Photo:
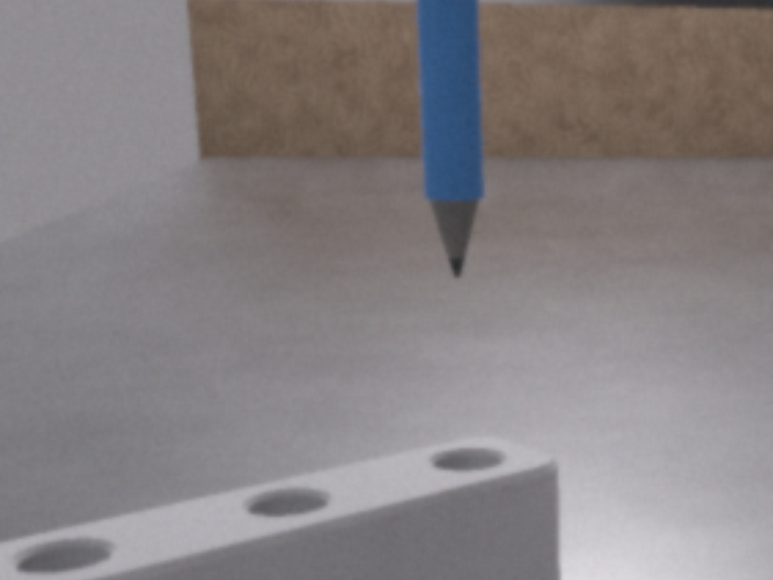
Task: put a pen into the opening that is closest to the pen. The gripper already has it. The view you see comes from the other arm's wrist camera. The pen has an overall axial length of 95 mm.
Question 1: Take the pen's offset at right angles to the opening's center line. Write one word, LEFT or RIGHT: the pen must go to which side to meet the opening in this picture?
RIGHT
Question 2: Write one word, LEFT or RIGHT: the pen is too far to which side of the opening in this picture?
LEFT
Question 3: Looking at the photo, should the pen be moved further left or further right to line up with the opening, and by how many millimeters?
Further right, 0.8 mm
